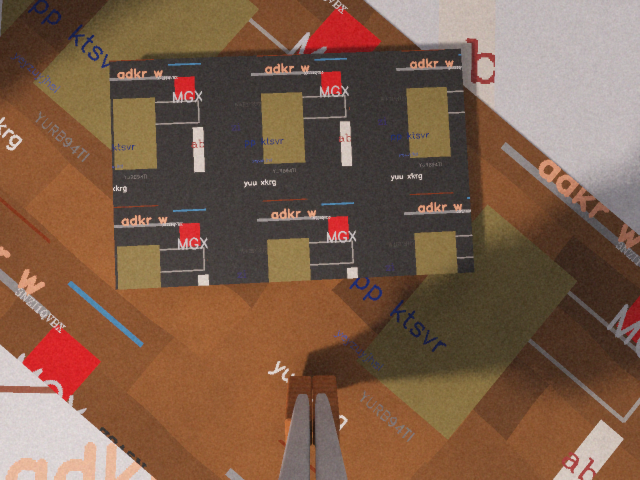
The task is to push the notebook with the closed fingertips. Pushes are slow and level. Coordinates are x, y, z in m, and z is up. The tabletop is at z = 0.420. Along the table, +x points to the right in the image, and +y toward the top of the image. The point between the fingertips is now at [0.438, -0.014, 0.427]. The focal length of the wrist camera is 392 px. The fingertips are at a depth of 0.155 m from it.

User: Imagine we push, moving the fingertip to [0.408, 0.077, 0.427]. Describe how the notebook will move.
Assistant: It slides, and turns clockwise by about 20° (seen from above).

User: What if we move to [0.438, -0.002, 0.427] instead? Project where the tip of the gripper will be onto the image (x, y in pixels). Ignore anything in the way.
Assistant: [312, 358]
